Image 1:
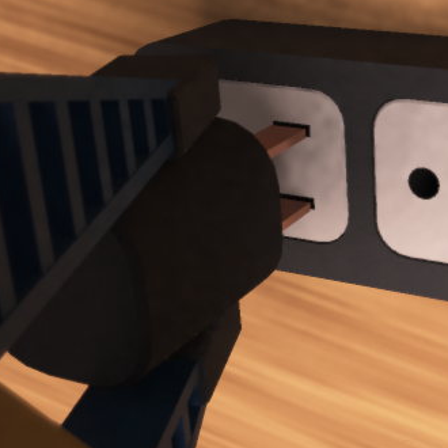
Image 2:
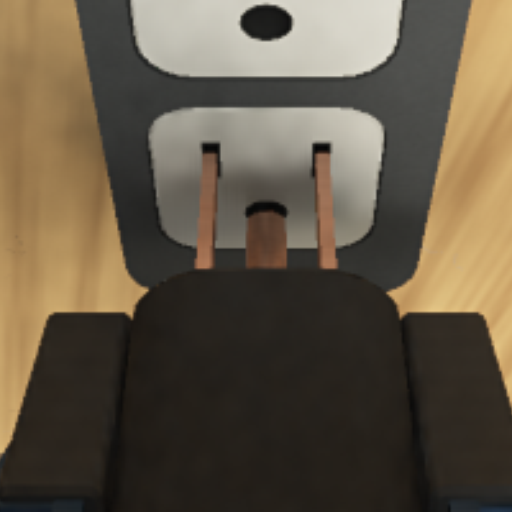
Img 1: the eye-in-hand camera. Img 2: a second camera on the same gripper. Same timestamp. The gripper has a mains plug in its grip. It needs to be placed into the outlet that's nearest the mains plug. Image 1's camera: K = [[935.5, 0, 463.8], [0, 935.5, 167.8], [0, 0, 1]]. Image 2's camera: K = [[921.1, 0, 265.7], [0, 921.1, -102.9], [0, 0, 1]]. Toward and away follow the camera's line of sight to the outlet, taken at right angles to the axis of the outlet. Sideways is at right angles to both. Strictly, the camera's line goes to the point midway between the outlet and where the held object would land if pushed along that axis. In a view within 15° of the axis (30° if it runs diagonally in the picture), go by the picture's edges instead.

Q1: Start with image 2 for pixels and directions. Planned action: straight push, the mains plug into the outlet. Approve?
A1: Yes. It's lined up and straight, so push it straight in.
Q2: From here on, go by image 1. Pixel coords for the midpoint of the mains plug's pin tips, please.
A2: (265, 163)
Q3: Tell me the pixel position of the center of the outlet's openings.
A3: (267, 161)
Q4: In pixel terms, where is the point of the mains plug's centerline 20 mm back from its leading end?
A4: (191, 207)
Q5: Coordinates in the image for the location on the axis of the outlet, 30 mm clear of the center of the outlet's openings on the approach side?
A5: (150, 230)
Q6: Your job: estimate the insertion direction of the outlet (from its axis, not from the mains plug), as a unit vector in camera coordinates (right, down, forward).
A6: [0.35, -0.32, 0.88]
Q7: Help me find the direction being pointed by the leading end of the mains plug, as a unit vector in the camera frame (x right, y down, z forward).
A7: [0.35, -0.32, 0.88]
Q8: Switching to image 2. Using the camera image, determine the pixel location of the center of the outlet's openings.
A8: (266, 185)
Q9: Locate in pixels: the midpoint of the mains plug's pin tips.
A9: (266, 191)
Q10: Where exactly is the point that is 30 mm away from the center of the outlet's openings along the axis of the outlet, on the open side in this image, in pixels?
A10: (266, 465)
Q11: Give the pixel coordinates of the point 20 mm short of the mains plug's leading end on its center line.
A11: (266, 365)
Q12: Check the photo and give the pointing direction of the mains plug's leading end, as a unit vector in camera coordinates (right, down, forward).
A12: [0.00, -0.64, 0.77]
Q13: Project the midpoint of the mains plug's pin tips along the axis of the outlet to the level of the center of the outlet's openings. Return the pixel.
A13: (266, 184)
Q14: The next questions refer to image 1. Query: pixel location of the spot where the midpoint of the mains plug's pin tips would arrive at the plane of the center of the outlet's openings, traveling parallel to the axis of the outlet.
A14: (268, 161)
